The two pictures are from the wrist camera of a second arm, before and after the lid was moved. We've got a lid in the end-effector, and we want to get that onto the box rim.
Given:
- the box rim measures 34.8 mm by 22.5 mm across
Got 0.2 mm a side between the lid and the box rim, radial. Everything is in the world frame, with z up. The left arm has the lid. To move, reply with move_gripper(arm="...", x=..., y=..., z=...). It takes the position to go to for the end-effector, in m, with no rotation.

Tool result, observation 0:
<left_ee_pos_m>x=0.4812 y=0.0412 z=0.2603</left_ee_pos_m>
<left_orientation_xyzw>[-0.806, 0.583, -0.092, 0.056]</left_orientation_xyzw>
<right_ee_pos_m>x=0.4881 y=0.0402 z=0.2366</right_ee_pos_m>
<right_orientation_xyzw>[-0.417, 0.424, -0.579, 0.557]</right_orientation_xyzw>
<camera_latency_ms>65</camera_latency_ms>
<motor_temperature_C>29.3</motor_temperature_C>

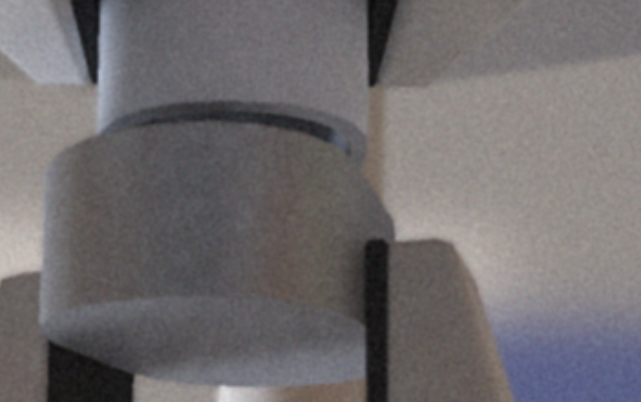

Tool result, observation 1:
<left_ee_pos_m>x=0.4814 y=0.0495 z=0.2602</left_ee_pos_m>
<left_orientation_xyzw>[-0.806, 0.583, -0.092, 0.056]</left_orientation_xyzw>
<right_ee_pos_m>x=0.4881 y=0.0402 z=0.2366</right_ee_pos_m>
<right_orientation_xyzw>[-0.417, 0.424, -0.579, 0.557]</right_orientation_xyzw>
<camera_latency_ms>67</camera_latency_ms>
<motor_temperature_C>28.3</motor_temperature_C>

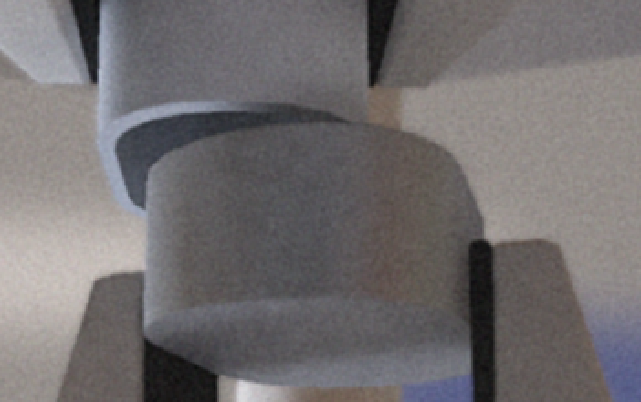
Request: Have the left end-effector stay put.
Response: move_gripper(arm="left", x=0.4814, y=0.0495, z=0.2602)
